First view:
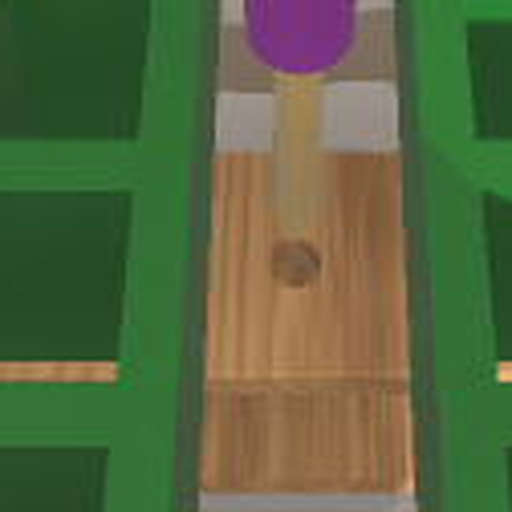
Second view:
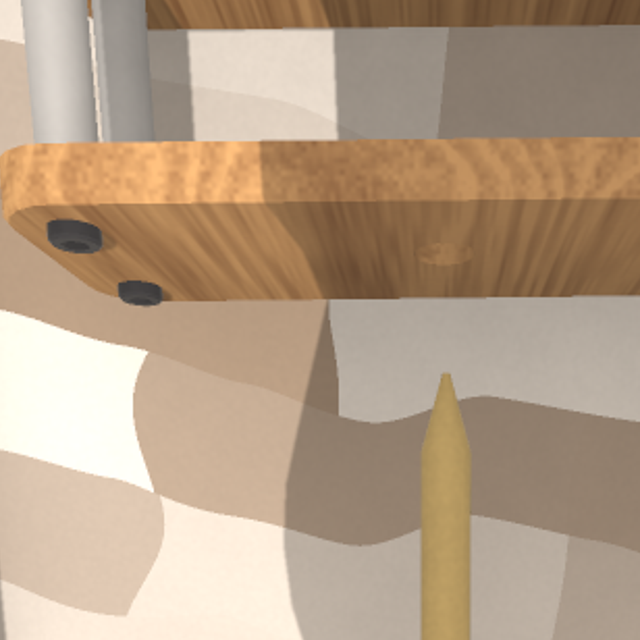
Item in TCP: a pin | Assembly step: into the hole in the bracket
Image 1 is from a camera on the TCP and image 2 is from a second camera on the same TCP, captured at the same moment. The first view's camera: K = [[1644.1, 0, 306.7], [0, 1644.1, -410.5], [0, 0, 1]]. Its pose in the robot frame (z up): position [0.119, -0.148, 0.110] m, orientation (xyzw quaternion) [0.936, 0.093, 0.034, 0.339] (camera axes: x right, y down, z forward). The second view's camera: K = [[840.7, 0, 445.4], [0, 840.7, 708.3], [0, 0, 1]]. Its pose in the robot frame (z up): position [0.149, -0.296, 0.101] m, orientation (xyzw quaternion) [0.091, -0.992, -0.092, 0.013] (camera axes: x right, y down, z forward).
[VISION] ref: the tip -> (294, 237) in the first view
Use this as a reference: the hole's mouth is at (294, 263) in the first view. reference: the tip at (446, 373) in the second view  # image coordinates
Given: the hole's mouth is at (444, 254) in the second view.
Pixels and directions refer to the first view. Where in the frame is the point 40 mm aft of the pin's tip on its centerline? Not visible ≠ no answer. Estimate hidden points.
(300, 25)

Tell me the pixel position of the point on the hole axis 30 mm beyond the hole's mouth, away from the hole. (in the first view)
(293, 114)

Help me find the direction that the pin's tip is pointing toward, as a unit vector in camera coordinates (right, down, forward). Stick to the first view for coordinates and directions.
[-0.02, 0.75, 0.66]

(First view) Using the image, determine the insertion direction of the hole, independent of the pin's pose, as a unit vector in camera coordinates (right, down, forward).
[0.00, 0.77, 0.64]

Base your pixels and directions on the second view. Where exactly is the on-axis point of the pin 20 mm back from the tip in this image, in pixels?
(445, 591)

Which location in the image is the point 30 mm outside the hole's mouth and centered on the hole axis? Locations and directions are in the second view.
(449, 578)

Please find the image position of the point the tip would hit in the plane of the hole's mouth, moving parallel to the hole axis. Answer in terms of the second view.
(444, 242)

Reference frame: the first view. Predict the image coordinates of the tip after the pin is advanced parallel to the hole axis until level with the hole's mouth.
(295, 289)

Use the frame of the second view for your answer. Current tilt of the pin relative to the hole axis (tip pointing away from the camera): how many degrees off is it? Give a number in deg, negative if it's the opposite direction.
2

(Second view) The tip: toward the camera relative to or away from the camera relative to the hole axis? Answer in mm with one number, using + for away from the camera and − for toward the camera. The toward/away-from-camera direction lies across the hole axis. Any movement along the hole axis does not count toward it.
-3.1

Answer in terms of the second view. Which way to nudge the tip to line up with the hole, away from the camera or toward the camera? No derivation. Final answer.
Away

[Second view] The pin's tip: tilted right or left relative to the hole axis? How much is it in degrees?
Right, 1°

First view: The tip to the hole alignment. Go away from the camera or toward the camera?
Away

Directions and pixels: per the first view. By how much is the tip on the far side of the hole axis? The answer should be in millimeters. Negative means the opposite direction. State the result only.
-3.1

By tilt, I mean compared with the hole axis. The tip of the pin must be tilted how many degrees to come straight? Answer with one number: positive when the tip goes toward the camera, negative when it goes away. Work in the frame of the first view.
+2°

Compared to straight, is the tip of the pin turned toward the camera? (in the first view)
No
